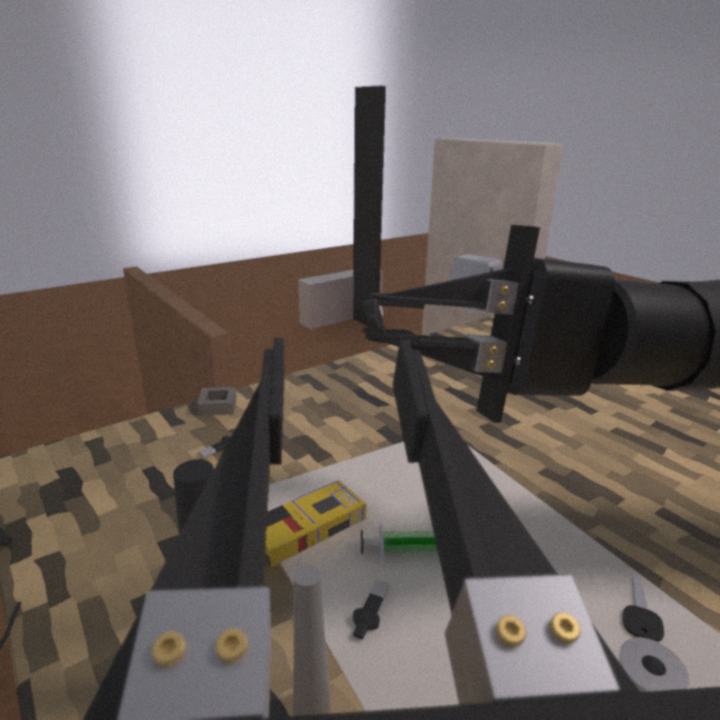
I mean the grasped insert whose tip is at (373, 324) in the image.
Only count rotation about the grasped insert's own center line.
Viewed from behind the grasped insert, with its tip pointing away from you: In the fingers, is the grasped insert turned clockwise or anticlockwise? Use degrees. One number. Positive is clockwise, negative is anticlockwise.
24.2
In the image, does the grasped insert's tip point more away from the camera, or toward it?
Toward
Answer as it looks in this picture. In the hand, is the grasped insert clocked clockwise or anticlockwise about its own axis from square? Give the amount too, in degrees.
Anticlockwise, 24.2 deg
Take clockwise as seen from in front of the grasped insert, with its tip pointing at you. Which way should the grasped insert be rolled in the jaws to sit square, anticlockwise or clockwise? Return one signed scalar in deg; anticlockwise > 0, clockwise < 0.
-24.2
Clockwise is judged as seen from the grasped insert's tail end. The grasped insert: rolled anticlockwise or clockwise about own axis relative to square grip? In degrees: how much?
Clockwise, 24.2 deg
